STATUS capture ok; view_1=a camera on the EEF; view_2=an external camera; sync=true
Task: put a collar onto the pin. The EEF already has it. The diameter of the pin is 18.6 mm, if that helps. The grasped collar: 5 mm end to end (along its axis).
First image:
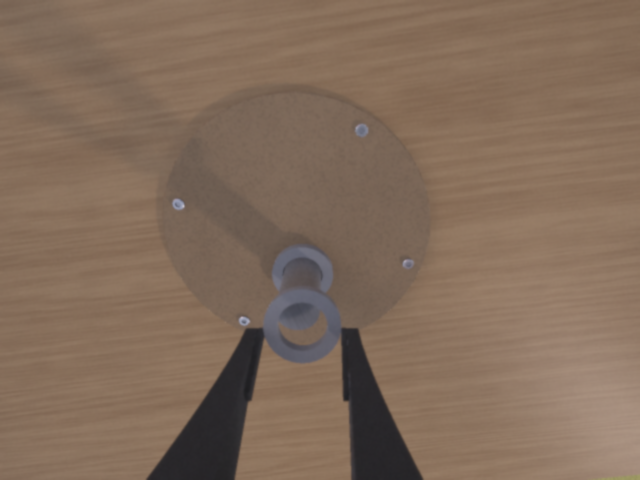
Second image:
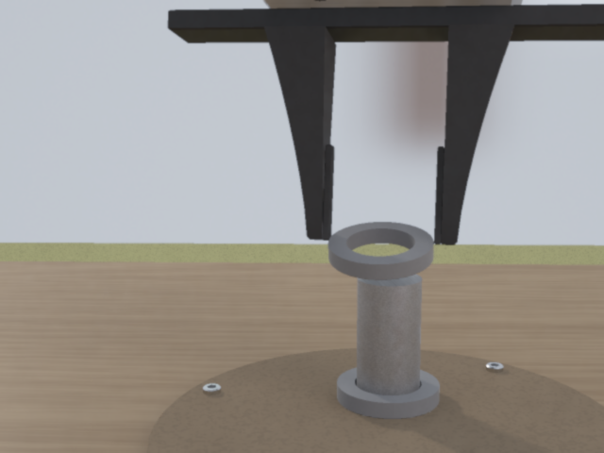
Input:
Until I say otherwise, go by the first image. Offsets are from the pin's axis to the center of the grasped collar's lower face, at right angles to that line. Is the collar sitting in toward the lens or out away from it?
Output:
out

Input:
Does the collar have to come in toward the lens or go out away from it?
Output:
in

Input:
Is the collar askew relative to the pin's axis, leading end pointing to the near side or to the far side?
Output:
Far side

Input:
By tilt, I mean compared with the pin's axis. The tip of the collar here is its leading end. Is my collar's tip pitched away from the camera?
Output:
Yes.
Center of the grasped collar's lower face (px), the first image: (303, 321)
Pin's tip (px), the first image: (297, 311)
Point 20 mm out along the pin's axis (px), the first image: (292, 342)
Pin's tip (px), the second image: (389, 277)
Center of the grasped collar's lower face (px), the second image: (380, 257)
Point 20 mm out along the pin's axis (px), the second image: (390, 209)
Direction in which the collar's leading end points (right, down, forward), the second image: [0.05, 0.92, 0.38]
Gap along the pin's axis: 5.7 mm
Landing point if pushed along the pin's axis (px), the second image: (380, 276)
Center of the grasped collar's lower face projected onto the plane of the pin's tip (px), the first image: (303, 313)

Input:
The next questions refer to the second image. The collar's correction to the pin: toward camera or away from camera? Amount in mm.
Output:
Toward camera, 1.5 mm.

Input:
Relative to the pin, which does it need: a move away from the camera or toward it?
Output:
toward

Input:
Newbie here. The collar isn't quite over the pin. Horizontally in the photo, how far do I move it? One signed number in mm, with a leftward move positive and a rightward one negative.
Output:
-2.6 mm
